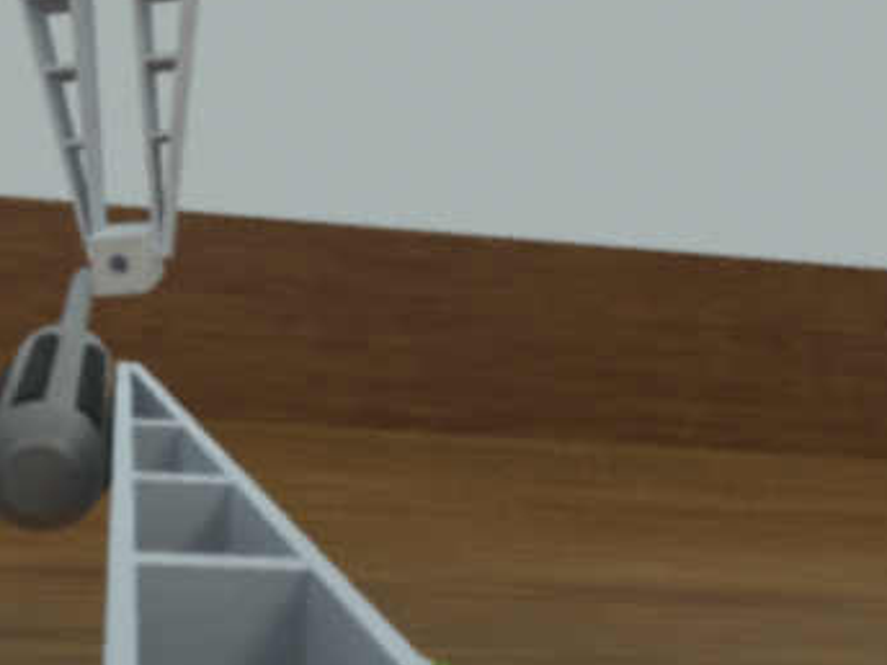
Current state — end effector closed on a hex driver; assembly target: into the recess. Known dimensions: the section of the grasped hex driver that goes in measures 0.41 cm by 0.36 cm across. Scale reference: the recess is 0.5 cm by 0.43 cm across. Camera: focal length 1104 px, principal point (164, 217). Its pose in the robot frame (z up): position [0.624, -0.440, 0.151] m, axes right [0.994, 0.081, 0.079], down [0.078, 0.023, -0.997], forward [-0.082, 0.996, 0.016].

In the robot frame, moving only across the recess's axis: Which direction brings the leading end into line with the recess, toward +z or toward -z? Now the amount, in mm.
-z, 1.7 mm
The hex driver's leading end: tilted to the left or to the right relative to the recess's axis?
left
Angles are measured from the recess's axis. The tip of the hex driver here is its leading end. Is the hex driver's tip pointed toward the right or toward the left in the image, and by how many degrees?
Toward the left, 10°
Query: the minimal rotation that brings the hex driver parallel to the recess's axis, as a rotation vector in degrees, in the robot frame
[-1, 1, -10]
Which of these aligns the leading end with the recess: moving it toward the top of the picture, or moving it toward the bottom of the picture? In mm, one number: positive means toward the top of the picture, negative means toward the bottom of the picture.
-1.8
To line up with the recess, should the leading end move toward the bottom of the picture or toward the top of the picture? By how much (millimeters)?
down, 1.8 mm
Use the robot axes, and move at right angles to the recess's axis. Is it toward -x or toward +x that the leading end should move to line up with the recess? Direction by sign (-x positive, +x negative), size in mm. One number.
-1.8
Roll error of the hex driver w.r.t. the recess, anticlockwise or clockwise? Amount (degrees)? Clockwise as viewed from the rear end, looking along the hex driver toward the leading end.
Can't tell exactly from this view: probably between 3° clockwise and 30° anticlockwise. A closer look or another angle would help.
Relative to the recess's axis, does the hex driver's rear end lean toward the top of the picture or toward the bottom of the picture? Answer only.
down
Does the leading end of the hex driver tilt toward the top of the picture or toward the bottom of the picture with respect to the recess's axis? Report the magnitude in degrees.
up, 2°
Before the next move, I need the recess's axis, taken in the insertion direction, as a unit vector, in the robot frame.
[0.05, 0.99, 0.13]
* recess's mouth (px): (118, 265)
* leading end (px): (84, 277)
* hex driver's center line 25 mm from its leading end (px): (78, 304)
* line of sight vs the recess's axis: 13°
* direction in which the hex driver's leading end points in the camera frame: [-0.03, -0.13, 0.99]
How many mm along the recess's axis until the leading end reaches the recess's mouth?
Unclear from nearly end-on: probably 7 to 32 mm. A side view would help.
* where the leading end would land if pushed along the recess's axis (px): (110, 256)
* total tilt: 10°
